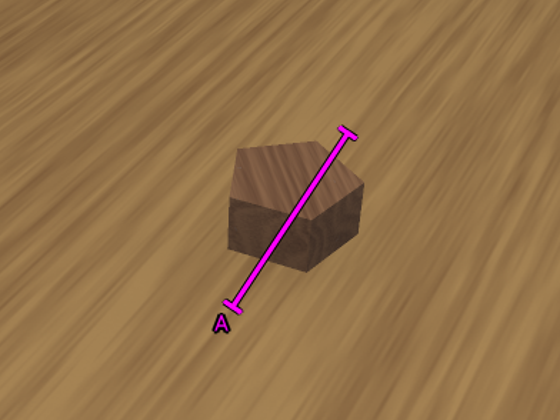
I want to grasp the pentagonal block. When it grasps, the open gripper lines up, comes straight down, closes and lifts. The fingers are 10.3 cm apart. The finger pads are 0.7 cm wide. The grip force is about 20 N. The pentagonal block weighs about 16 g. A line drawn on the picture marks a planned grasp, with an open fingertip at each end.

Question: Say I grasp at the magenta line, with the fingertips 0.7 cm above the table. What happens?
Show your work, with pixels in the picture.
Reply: Open fingertips: (232, 306) and (347, 133)
Way in: clear.
The fingers overlap it by 1.3 cm from their tips.
Width at the pads: 4.1 cm
Once gripped, the pads press on it head-on.
Weight: about 16 g
Center of mass: (289, 202), 0.3 cm horizontally from the middle of where it's gripped
The pads can hold that.
Answer: It's held firmly, and lifts cleanly.
